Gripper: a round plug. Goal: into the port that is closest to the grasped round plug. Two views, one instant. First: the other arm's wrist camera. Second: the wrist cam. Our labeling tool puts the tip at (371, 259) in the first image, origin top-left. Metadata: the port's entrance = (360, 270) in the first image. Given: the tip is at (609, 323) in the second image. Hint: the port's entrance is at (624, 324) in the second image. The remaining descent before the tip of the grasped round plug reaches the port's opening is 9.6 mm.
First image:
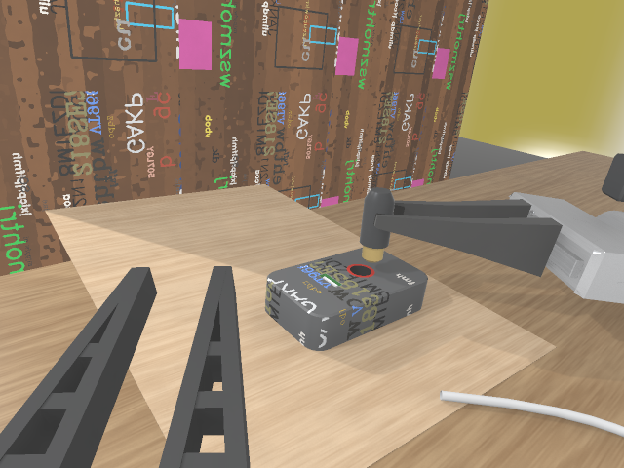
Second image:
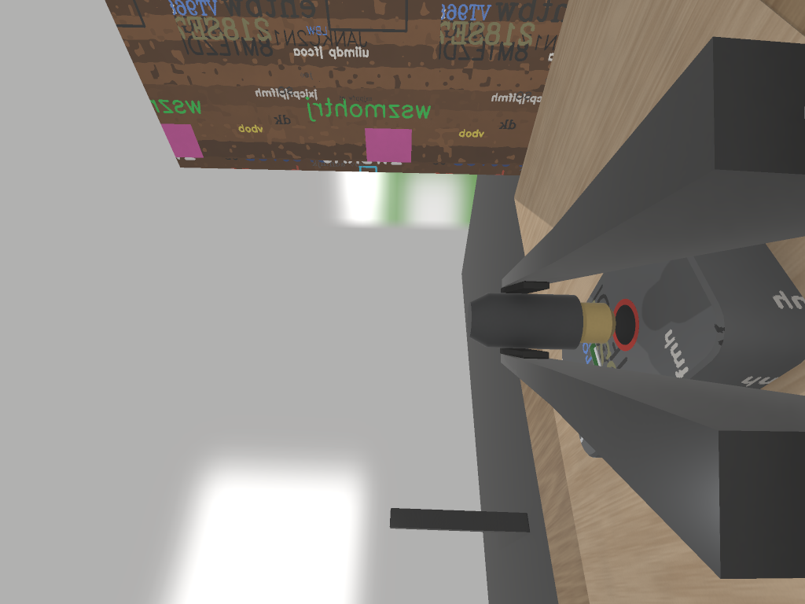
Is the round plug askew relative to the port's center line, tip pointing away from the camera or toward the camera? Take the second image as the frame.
toward
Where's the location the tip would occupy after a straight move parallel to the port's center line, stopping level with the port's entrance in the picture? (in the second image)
(634, 324)
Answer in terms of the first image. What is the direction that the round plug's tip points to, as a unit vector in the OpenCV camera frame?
[-0.07, 0.92, 0.40]
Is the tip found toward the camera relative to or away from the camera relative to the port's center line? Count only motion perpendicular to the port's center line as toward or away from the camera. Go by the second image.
toward
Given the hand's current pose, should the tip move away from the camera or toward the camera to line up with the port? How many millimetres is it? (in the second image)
away, 7 mm
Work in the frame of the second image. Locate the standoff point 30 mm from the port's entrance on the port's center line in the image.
(550, 322)
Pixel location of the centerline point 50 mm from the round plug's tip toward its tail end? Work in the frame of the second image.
(479, 319)
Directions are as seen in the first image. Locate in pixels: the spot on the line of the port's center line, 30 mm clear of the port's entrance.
(366, 234)
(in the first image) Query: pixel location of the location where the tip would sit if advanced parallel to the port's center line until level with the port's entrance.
(369, 270)
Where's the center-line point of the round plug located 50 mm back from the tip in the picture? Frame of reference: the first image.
(380, 196)
